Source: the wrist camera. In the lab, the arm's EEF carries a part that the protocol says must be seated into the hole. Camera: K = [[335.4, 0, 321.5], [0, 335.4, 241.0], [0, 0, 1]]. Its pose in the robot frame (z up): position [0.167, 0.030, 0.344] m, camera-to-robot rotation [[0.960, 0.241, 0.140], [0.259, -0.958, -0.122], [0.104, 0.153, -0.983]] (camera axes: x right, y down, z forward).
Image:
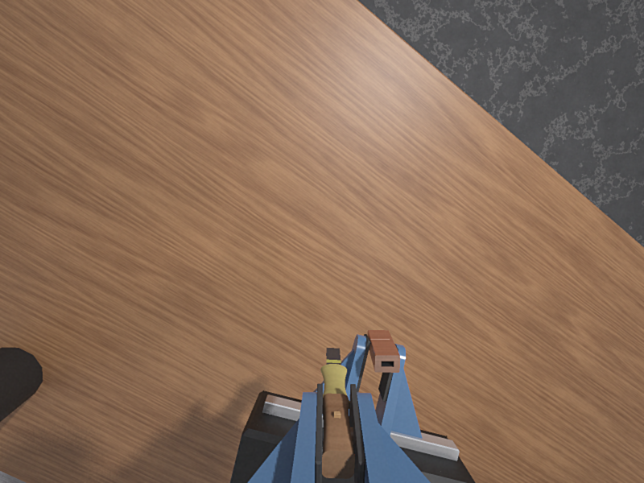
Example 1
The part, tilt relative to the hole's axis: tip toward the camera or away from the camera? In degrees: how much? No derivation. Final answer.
0°

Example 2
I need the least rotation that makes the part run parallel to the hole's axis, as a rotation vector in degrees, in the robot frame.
[0, 0, 0]

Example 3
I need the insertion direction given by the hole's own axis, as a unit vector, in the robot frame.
[0.11, 0.03, -0.99]

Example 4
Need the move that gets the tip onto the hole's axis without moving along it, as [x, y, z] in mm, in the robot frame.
[27.2, -4.3, 2.8]

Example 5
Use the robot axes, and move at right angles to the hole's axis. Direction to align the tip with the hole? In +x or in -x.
+x

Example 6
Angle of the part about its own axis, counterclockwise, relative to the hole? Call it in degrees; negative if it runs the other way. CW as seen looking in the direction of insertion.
-2

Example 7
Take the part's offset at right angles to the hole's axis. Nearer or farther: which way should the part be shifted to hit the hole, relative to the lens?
Farther

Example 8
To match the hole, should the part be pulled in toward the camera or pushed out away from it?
Pushed out
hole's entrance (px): (387, 363)
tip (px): (332, 350)
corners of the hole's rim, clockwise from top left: (381, 361), (394, 361), (393, 366), (380, 366)
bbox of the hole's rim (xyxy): [380, 361, 394, 366]
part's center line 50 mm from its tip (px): (336, 437)
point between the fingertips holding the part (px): (336, 401)
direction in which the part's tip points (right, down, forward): [0.01, -0.17, 0.99]
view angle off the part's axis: 28°
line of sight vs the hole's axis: 31°
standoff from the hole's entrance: 9 mm
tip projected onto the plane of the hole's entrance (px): (332, 340)
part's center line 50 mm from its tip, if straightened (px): (337, 436)
